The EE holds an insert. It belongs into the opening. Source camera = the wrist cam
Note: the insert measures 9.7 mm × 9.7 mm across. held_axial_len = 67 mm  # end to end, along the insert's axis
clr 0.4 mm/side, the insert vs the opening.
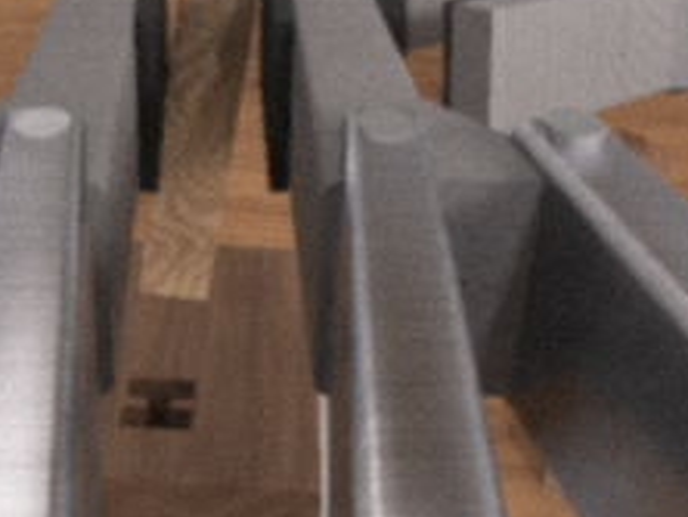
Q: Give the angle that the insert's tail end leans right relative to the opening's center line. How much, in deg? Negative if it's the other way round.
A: 8
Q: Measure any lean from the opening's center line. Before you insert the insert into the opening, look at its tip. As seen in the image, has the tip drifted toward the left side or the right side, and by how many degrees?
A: The left side, 8 degrees
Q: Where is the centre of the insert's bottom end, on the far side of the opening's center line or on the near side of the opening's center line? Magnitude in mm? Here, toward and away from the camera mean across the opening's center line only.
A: 4 mm to the far side
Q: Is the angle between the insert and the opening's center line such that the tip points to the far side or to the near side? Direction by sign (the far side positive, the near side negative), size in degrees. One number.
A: 1
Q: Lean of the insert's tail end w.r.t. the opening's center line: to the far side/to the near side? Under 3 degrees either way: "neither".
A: neither
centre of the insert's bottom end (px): (173, 275)
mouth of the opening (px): (157, 400)
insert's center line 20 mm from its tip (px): (192, 157)
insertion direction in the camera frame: [0.00, 0.93, 0.38]
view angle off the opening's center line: 48 degrees
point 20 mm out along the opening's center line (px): (155, 290)
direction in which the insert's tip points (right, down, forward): [-0.14, 0.91, 0.39]
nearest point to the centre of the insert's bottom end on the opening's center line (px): (155, 291)
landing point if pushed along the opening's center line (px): (175, 382)
